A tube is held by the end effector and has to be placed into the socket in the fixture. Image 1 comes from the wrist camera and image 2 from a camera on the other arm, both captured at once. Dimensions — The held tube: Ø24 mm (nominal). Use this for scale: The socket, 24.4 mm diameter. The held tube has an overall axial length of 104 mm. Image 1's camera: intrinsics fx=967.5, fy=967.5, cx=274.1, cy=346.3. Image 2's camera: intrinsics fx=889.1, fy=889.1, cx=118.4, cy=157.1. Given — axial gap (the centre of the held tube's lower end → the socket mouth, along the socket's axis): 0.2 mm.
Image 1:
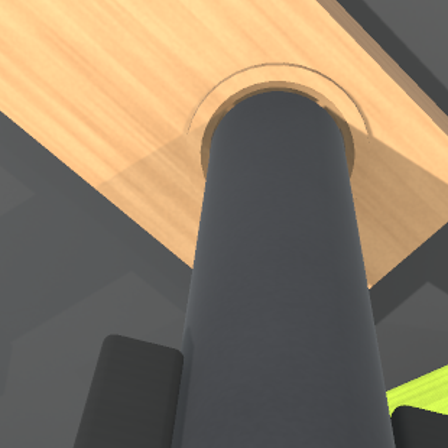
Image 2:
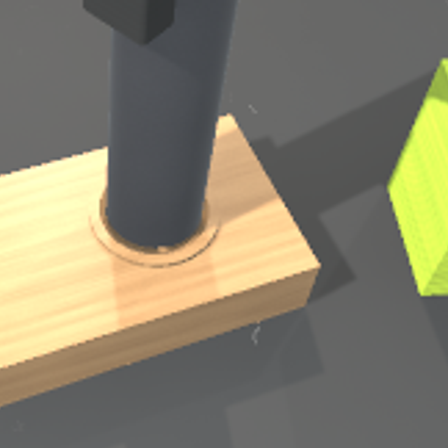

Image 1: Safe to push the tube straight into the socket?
Yes. It's lined up and straight, so slide it straight in.
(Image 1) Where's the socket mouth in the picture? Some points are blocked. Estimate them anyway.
(277,157)
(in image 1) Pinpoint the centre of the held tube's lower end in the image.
(277,157)
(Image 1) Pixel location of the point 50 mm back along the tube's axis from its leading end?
(278,295)
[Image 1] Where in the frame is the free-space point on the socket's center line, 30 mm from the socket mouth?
(278,230)
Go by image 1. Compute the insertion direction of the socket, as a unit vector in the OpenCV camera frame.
[0.00, -0.54, 0.84]
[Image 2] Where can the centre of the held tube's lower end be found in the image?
(154,207)
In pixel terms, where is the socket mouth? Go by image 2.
(154,208)
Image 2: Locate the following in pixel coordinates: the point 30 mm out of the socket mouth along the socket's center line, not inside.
(161,130)
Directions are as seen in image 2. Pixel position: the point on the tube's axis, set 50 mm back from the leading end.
(168,66)
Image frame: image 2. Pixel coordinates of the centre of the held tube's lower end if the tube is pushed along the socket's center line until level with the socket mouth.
(154,208)
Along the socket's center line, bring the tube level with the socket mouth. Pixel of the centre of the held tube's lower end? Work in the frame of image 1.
(277,157)
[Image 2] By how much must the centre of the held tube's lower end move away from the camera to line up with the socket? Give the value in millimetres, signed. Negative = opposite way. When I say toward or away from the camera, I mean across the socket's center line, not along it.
0.0
